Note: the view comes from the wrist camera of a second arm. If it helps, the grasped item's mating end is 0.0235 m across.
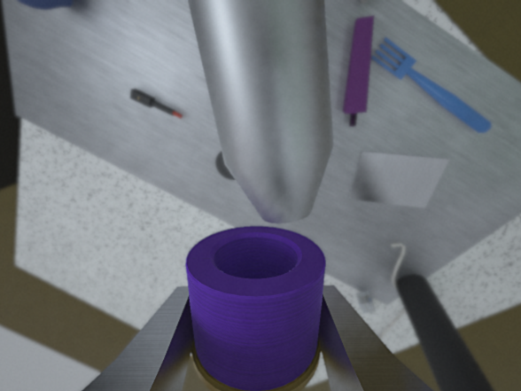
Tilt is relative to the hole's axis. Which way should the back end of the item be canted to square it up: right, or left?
It should be canted right.

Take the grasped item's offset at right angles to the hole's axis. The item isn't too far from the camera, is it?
No, it isn't.

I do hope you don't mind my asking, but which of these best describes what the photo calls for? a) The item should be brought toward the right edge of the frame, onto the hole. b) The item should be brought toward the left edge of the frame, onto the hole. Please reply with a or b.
b

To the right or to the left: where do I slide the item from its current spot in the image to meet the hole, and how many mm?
To the left, 8 mm
